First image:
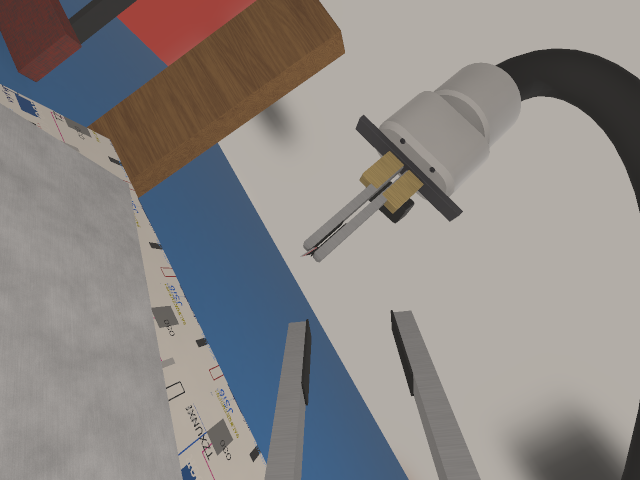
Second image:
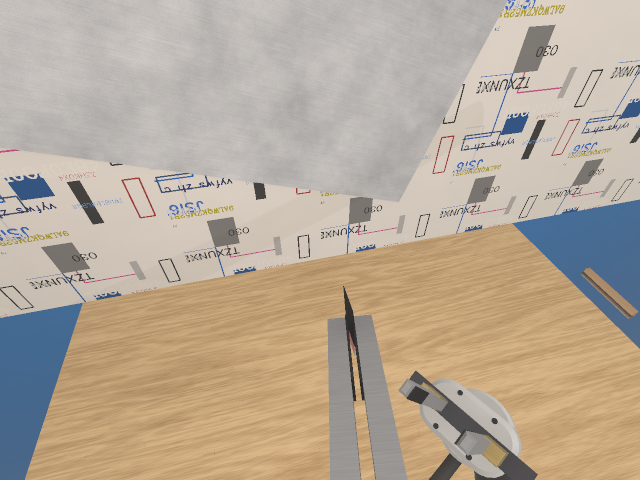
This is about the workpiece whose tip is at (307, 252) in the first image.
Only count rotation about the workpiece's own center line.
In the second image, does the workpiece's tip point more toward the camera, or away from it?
Away

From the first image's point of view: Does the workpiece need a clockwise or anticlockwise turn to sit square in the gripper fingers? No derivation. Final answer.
Anticlockwise

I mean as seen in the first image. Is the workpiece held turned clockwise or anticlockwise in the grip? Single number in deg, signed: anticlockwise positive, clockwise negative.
-11.5
